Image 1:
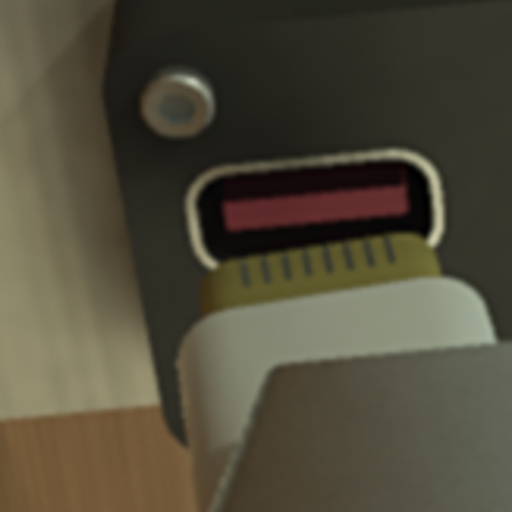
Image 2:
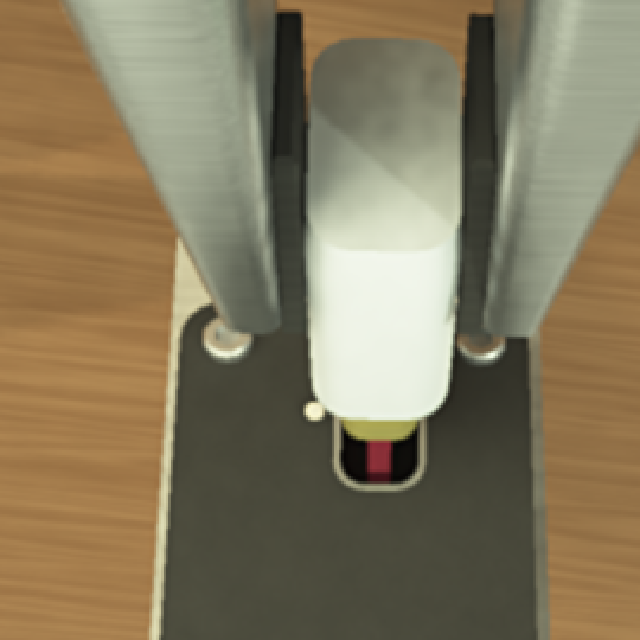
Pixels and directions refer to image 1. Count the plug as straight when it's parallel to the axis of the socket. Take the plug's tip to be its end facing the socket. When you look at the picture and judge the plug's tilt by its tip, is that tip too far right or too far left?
The tip is too far left.
